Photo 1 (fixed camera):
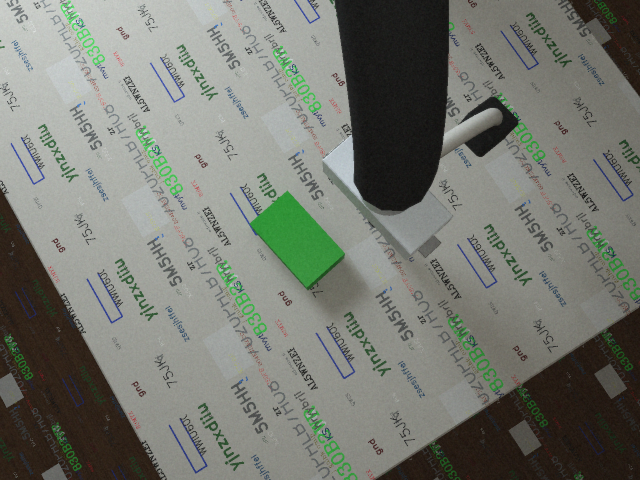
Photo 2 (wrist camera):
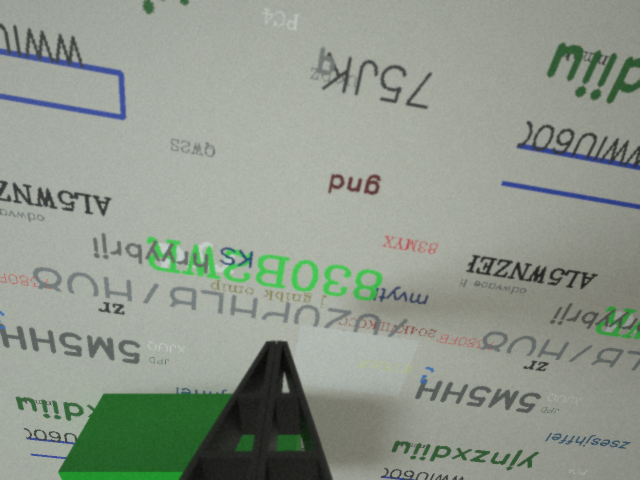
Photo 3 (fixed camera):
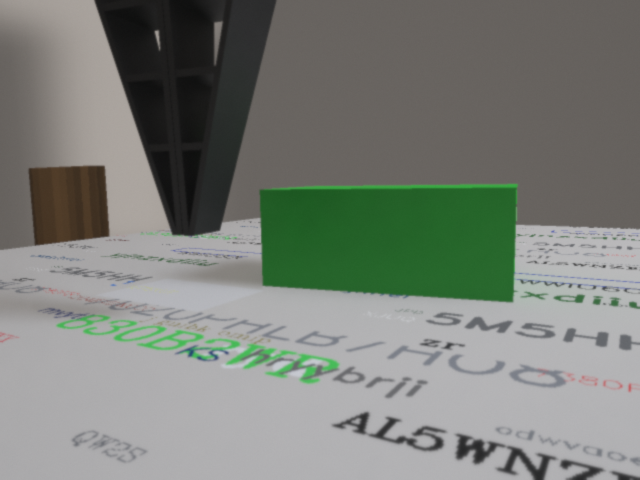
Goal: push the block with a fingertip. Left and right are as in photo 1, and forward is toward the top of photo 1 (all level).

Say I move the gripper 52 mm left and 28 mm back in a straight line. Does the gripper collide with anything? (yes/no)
yes
